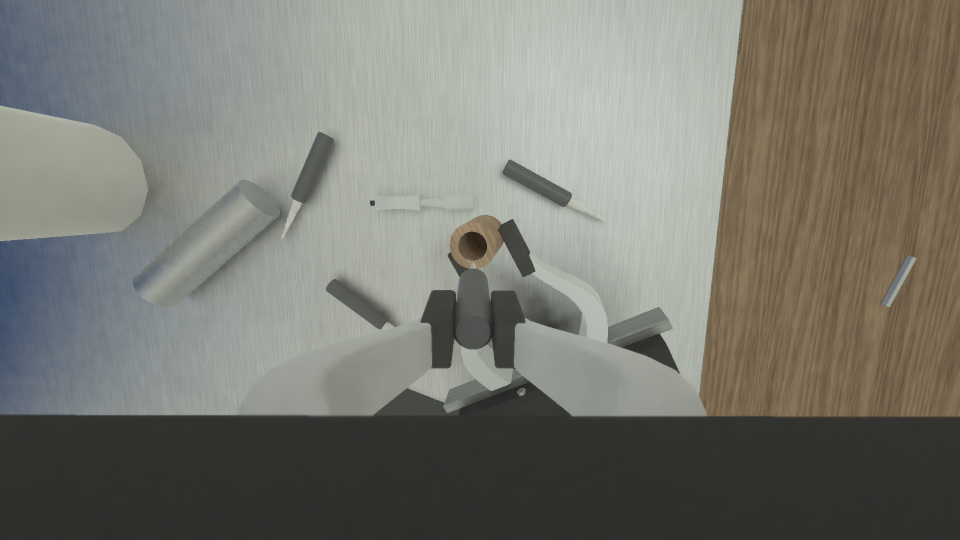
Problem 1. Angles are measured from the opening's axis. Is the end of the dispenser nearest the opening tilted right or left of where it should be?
left
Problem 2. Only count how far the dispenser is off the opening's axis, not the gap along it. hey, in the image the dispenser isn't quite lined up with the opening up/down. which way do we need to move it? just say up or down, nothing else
up
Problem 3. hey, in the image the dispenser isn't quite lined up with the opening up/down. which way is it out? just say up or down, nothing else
down
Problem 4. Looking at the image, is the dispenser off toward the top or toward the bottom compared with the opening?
It's off toward the bottom of the image.
